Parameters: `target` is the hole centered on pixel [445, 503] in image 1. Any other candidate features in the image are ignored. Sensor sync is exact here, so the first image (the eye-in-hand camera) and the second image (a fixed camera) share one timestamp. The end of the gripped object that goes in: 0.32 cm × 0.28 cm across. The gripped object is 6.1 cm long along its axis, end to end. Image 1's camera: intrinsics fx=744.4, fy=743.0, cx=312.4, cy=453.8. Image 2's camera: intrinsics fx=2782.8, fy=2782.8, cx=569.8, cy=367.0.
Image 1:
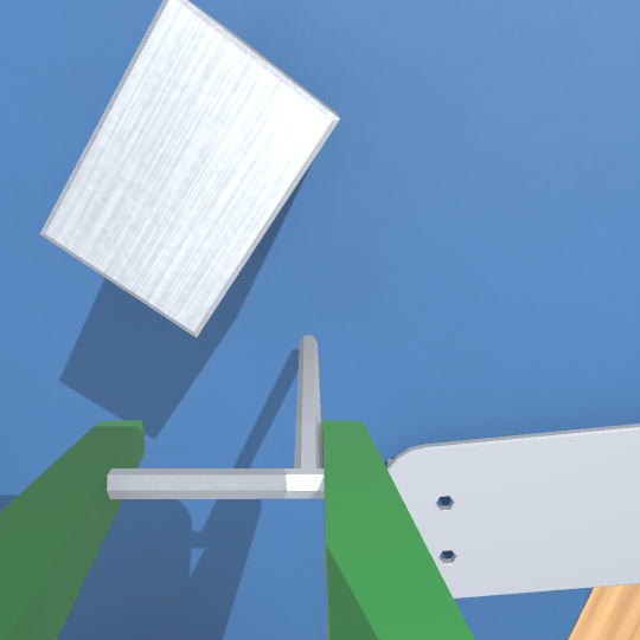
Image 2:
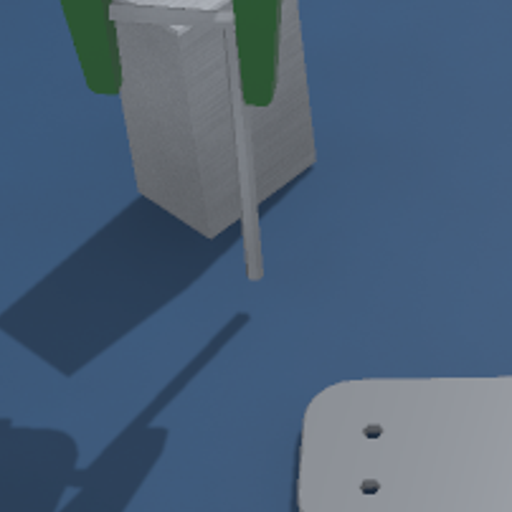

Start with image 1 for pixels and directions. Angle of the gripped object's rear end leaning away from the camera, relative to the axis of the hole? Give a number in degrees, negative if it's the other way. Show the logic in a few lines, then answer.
Leading end at (308, 342)
50 mm back along its center line: (308, 448)
If it were straight, that would be at (296, 464)
The difference has a component of 14.1 px nearer to the camera
At about 7.66 px/mm, that's 14.1 / 7.66 = 1.8 mm
Its rear end leans asin(1.8 / 50) = 2° that way, so its leading end points further from the camera
Final answer: -2

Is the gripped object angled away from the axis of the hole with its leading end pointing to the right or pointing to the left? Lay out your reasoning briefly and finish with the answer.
Leading end at (308, 342)
50 mm back along its center line: (308, 448)
If it were straight, that would be at (296, 464)
The difference has a component of 14.7 px to the right
At about 8.4 px/mm, that's 14.7 / 8.4 = 1.7 mm
Its rear end leans asin(1.7 / 50) = 2° that way, so its leading end points to the left
Final answer: left

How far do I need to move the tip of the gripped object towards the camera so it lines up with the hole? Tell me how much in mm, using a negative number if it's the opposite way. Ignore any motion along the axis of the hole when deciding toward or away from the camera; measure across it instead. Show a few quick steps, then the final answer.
Image 1: leading end at (308, 342), hole at (445, 503)
Image 2: leading end at (255, 275), hole at (372, 430)
Let g be the gap along the axis, d the offset away from image 1's camera, and s the offset to the right in image 1
s ≈ -20.9 mm
In image 1 it looks -34.1 mm out along the axis: 0.5 g + 0.86 d + 0.12 s = -34.1
In image 2 it looks 31.0 mm out along the axis: 0.66 g - 0.75 d - 0.05 s = 31.0
Solving: g = 2.2 mm, d = -38.0 mm
Final answer: -38.0

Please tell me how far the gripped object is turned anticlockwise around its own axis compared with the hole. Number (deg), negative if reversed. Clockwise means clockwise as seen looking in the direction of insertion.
-7

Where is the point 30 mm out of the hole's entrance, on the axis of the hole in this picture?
(470, 592)

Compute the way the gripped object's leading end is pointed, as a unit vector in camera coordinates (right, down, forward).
[-0.01, -0.39, 0.92]

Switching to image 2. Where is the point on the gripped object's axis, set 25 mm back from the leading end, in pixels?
(245, 174)

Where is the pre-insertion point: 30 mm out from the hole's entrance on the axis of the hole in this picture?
(360, 314)

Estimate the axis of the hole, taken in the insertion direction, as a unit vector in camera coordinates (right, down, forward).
[0.02, 0.68, 0.74]

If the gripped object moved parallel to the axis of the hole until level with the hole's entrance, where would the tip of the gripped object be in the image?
(256, 284)

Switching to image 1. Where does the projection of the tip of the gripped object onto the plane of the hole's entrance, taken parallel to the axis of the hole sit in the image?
(308, 339)

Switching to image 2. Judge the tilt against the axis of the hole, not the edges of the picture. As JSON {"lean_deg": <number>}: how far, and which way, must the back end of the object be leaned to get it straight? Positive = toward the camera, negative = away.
{"lean_deg": 2}

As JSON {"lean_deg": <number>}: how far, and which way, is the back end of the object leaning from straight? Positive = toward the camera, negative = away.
{"lean_deg": -2}
